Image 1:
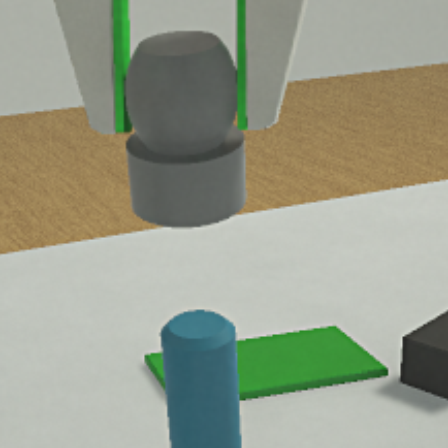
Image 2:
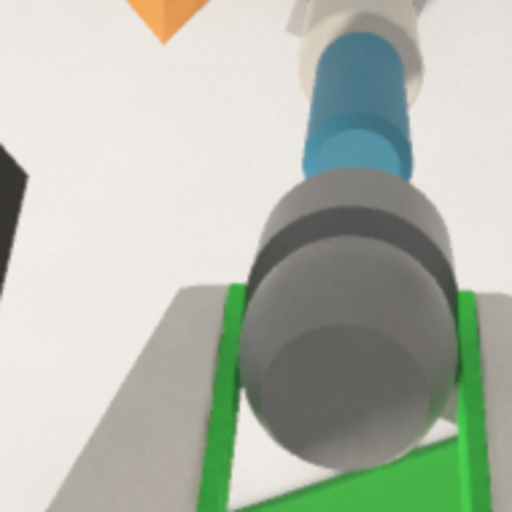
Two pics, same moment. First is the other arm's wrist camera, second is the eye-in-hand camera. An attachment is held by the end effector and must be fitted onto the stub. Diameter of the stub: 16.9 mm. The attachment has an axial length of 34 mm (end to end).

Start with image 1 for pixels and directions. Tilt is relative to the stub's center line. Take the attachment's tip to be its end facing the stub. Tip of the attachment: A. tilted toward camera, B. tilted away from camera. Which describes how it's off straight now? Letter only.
B
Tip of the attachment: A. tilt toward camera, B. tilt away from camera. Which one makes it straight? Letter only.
A
